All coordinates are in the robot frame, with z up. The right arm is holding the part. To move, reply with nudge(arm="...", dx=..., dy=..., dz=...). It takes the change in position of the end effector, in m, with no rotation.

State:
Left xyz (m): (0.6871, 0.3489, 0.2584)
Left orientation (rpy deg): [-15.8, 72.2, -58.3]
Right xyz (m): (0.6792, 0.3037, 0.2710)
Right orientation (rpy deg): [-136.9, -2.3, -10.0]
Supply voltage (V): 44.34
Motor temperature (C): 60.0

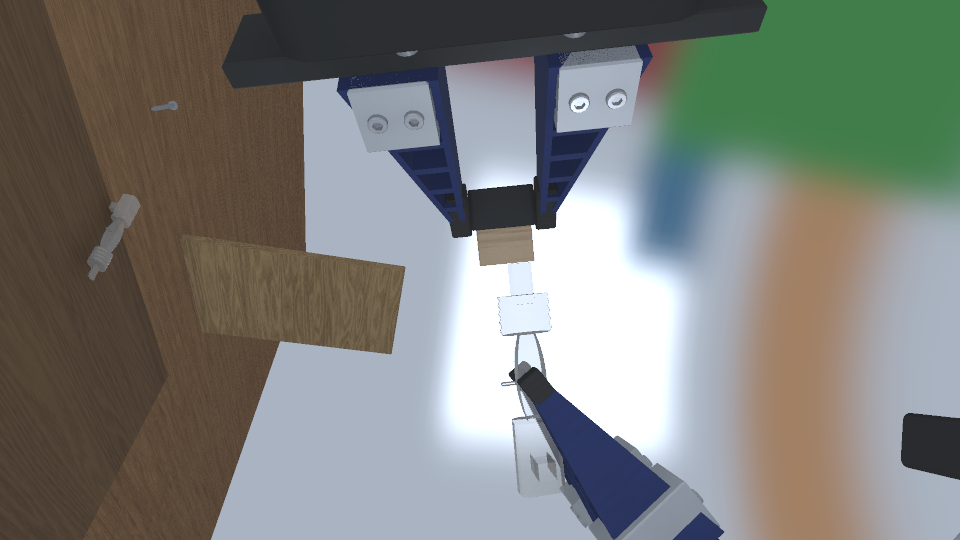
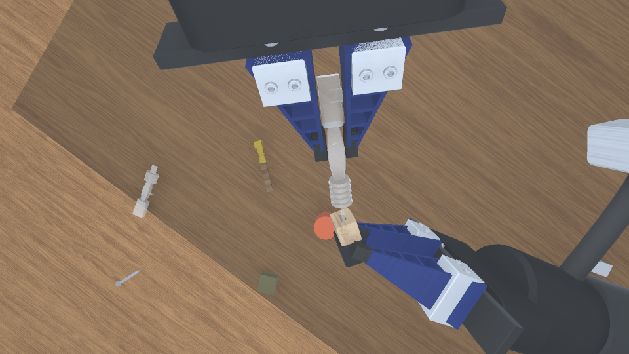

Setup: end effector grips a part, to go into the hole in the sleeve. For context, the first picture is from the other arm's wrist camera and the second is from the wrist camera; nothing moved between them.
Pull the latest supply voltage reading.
44.34 V

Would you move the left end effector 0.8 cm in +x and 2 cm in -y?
nudge(arm="left", dx=0.0080, dy=-0.0200, dz=0.0000)
